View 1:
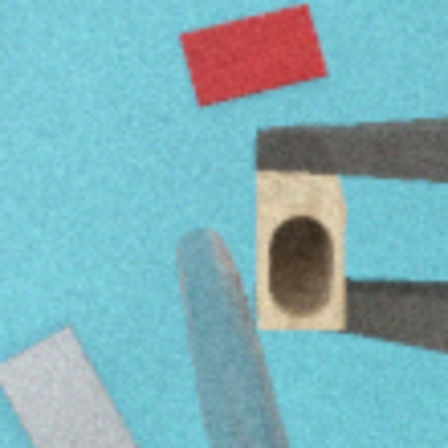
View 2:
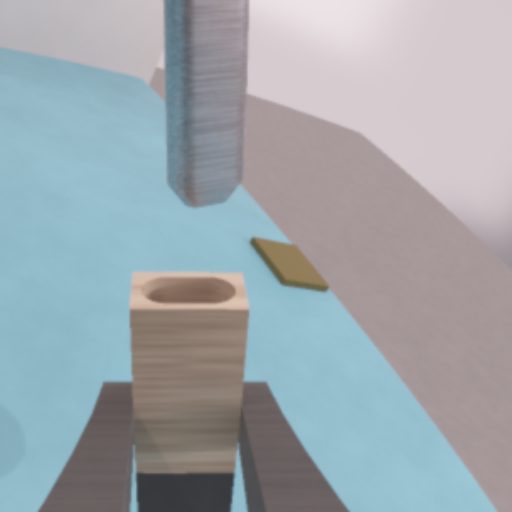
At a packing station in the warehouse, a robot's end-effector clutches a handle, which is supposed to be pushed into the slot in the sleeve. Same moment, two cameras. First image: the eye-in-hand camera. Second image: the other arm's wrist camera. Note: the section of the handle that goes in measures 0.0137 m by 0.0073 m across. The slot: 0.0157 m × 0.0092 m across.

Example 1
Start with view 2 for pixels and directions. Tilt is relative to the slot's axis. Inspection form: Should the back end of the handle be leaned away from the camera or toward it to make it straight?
The back end should be leaned 5° away from the camera.
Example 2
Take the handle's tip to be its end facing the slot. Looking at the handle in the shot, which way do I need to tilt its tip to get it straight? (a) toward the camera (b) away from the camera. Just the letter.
a
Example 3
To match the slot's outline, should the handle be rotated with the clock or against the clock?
with
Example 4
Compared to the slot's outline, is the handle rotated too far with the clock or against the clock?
against
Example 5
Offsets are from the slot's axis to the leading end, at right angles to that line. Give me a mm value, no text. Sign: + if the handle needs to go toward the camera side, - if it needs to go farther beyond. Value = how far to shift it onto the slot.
13.3
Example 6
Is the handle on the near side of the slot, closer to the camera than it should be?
No
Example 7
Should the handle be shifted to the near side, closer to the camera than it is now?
Yes
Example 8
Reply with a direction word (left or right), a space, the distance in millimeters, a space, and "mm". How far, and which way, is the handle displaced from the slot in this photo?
right 2.5 mm
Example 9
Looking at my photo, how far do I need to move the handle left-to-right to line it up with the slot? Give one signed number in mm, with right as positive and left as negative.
-2.5 mm
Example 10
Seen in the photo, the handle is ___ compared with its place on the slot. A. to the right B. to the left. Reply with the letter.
A
